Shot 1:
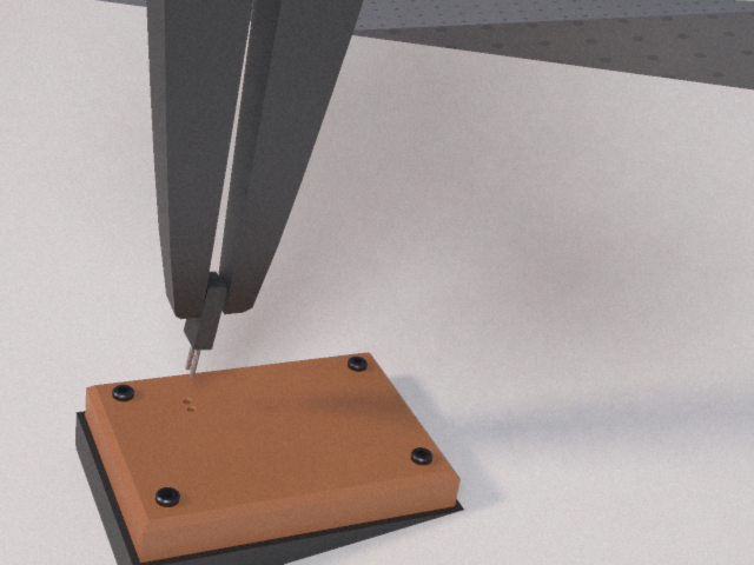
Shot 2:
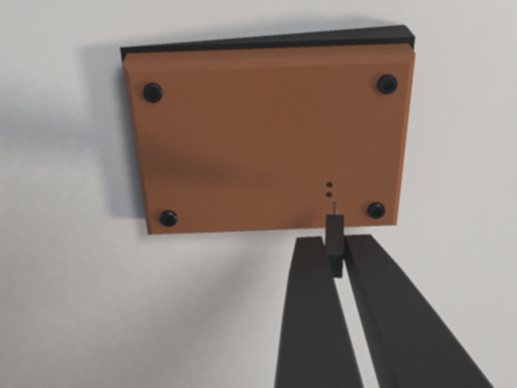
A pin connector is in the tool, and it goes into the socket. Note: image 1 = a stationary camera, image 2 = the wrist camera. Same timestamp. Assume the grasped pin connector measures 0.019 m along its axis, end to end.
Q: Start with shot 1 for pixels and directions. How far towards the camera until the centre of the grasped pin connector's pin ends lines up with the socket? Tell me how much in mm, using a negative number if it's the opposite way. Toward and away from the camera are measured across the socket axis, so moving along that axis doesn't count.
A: -0.1
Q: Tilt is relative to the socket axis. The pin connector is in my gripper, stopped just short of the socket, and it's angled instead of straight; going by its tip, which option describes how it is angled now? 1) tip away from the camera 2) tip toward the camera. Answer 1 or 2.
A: 2
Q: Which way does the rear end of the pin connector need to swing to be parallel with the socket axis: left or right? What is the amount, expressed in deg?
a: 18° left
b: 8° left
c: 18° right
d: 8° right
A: b
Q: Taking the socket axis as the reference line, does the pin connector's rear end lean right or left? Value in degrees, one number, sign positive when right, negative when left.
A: 8
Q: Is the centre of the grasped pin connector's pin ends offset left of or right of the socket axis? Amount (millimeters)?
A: Left, 0.5 mm
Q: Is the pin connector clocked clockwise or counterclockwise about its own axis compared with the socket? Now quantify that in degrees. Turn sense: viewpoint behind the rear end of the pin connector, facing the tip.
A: 0°
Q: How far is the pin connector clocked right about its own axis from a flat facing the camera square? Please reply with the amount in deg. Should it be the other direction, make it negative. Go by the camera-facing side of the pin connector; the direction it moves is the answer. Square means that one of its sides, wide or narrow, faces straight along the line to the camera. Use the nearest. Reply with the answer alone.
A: 24
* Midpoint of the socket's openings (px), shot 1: x=189, y=405
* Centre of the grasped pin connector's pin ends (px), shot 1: x=189, y=372
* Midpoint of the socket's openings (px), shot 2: x=328, y=190
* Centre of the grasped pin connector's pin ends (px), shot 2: x=335, y=208
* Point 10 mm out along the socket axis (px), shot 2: x=334, y=215
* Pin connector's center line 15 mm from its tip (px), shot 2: x=333, y=251
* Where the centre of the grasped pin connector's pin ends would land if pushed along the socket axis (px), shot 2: x=330, y=190
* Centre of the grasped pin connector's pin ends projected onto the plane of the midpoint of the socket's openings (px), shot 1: x=186, y=405
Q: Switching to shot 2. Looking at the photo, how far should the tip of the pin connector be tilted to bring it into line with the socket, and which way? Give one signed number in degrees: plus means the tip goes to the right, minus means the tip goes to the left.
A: -8°
